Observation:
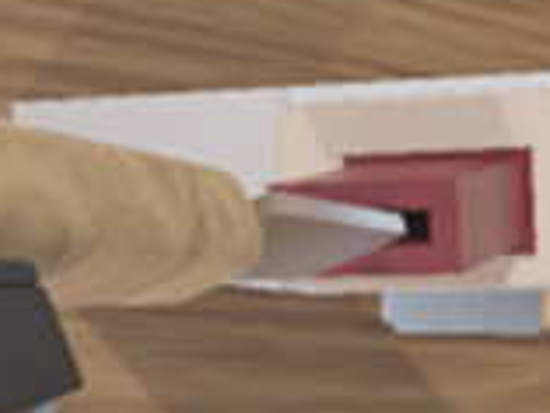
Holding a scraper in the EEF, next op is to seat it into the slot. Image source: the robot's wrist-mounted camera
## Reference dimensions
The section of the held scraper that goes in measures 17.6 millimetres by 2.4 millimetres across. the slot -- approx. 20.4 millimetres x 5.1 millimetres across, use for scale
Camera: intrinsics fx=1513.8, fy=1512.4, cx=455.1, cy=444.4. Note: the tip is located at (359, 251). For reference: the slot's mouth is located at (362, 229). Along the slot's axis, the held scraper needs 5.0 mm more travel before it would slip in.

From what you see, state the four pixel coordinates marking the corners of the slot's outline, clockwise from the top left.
(295, 213), (428, 209), (430, 245), (298, 248)

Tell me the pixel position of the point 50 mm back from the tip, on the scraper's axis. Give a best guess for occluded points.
(244, 240)

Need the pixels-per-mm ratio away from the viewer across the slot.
6.5

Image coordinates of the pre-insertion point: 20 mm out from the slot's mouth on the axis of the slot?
(313, 245)

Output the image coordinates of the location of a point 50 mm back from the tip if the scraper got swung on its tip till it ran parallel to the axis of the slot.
(213, 305)

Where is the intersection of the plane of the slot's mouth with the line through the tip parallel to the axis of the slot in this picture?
(370, 246)

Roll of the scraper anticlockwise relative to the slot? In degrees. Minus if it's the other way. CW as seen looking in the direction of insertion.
21.2

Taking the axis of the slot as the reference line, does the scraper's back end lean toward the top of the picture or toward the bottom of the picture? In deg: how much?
up, 6.4°

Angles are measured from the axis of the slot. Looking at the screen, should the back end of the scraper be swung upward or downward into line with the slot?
downward

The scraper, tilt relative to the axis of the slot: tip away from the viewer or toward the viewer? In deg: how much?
away, 6.8°

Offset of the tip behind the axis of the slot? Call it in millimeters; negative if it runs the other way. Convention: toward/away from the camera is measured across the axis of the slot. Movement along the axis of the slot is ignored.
-0.3

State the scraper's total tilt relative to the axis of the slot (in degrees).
9.3°
